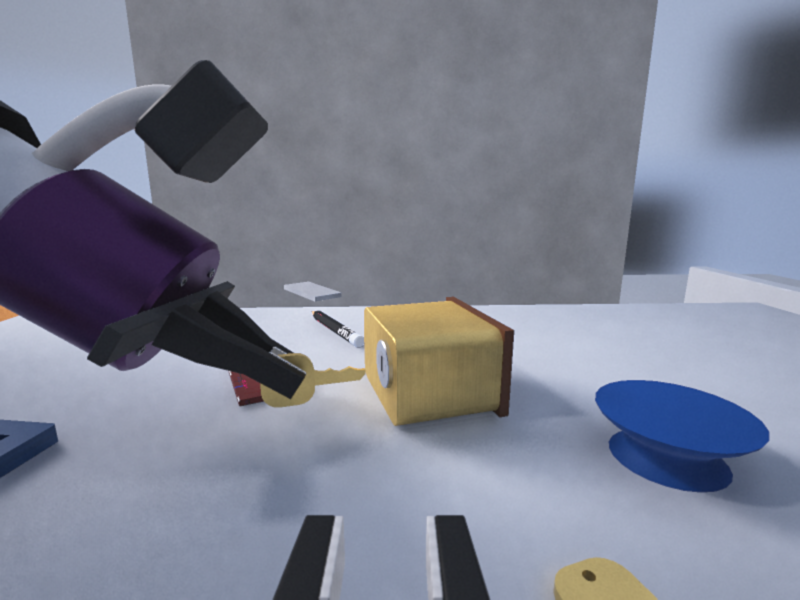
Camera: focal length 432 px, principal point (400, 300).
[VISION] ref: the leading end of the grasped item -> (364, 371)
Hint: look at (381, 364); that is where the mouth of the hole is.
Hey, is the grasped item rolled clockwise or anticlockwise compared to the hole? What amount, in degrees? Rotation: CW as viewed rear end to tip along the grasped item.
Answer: Can't tell exactly from this view: somewhere between 10° clockwise and 20° anticlockwise. A closer look or another angle would help.
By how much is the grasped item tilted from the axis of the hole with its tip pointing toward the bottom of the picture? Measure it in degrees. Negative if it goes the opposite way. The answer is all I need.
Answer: 0
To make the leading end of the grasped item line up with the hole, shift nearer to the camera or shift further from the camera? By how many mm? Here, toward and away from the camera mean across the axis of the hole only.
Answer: Can't tell exactly from this view: somewhere between 8.0 mm nearer and 2.0 mm further. A closer look or another angle would help.
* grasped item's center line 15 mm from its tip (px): (335, 374)
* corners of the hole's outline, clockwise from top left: (381, 354), (382, 357), (382, 373), (381, 370)
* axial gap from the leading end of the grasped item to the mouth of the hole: 9.0 mm
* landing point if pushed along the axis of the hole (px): (381, 369)
